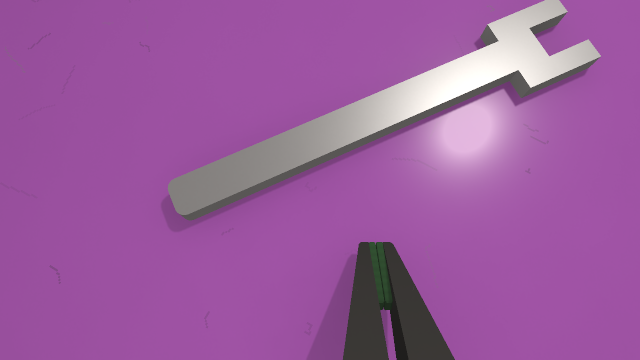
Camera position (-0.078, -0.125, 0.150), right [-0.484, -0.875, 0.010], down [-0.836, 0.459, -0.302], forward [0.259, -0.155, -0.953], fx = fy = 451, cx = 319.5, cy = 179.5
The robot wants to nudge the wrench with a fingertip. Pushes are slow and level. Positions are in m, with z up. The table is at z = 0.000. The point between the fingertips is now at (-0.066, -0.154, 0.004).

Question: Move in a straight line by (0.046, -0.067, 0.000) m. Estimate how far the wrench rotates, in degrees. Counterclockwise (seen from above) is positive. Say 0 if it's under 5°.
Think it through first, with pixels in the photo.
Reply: The push goes from (375, 245) to (464, 51).
In the photo, it goes mostly up.
The center of mass is at (405, 103).
The push's line passes right of the center of mass.
Pushing up, right of the center of mass, turns it counterclockwise.
Answer: 10
